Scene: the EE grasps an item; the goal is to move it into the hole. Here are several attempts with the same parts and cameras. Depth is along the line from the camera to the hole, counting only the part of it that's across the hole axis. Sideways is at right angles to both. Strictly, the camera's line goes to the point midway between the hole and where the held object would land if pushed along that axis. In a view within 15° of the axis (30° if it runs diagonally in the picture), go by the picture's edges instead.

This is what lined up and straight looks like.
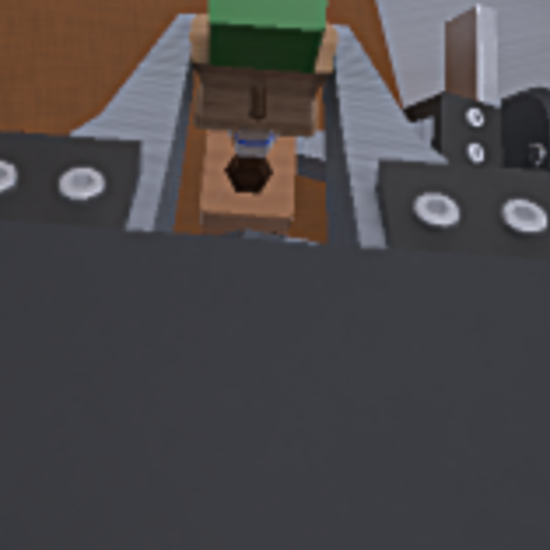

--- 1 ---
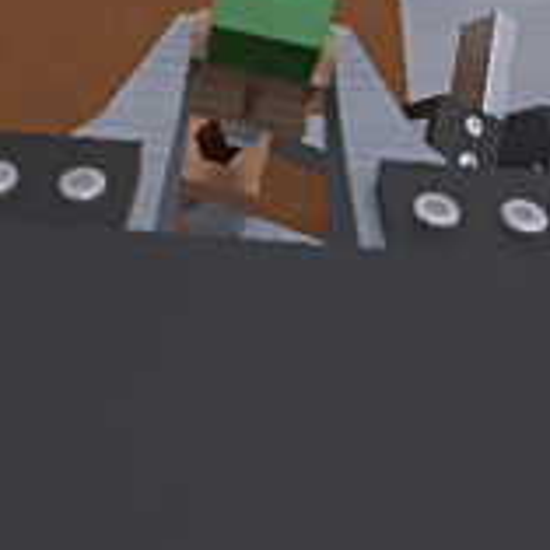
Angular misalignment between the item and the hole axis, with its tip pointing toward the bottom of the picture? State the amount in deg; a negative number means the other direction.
-1.9

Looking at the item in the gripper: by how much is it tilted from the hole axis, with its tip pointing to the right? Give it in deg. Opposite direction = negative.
-1.3

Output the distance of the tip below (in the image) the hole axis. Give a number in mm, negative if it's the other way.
0.7

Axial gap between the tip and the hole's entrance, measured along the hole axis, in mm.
Unclear from nearly end-on: about 0 to 17 mm. A look from the side would settle it.

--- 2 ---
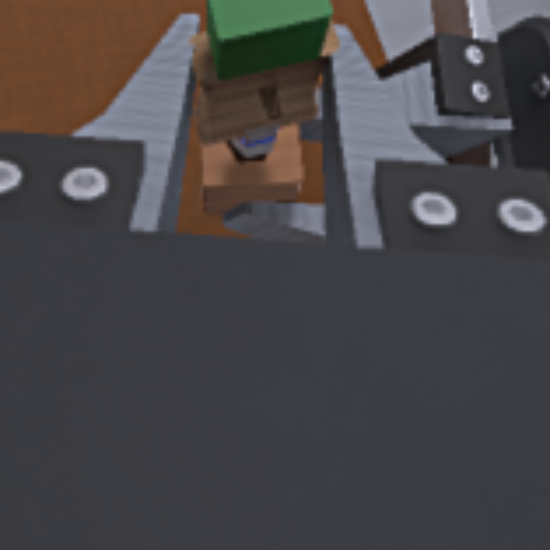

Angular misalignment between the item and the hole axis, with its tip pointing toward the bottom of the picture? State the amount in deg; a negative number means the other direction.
0.0

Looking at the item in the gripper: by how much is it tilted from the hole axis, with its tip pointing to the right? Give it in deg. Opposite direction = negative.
0.0

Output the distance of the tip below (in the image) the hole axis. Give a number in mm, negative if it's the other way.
1.4

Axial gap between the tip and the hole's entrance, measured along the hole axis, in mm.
7.3 mm

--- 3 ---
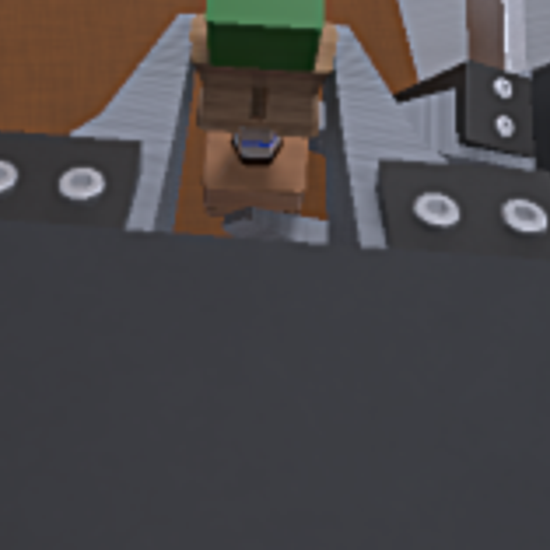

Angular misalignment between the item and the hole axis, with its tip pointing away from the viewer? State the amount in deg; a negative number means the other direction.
-0.1

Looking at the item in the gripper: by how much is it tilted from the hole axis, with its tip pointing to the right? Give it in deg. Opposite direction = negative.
0.5

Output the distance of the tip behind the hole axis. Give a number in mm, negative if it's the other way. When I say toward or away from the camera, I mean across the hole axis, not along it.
0.0

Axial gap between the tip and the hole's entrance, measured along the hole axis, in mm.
3.2 mm

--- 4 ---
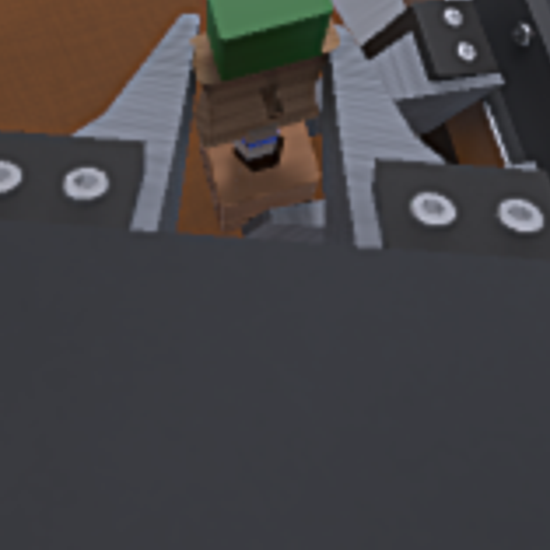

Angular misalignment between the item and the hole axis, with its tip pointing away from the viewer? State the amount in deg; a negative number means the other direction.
0.0

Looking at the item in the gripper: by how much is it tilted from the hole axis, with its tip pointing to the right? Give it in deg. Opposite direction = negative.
0.0

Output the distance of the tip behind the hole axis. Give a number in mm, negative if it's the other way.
0.8

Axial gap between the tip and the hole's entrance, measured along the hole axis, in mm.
2.7 mm

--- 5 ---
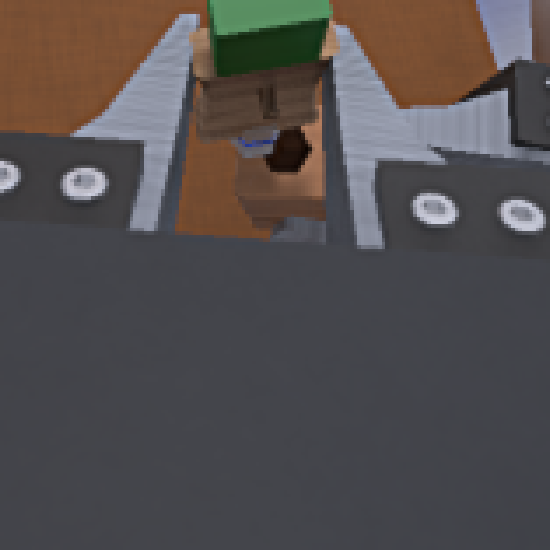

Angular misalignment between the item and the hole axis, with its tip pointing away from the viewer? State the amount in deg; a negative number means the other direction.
7.2

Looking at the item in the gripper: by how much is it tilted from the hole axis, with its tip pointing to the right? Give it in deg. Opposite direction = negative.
-8.8

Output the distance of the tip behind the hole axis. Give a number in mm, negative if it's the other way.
2.6

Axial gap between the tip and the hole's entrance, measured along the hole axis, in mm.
5.4 mm

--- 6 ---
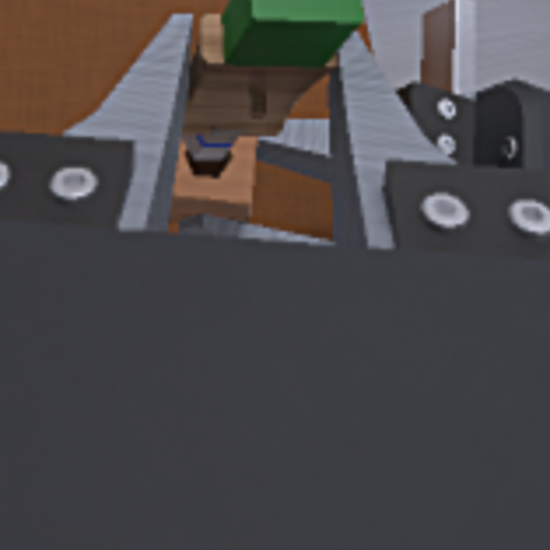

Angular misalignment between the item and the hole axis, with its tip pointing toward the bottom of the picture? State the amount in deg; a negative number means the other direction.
1.9

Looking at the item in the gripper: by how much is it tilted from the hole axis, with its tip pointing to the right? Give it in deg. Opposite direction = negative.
-12.5

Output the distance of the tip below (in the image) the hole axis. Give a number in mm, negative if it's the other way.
2.7

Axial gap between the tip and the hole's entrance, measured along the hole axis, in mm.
Unclear from nearly end-on: about 5 to 26 mm. A look from the side would settle it.

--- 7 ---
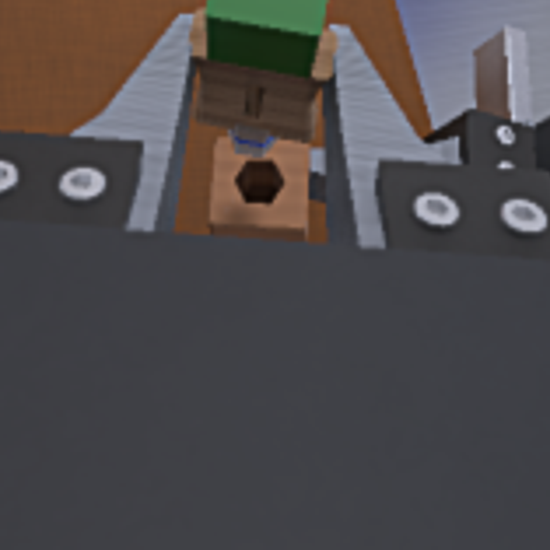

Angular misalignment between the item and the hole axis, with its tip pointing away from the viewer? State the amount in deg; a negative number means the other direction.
7.3

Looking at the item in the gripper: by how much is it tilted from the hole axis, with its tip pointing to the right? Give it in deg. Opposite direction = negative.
-3.2

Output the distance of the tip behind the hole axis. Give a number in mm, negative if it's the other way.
2.1

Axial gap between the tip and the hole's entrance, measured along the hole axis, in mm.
15.9 mm
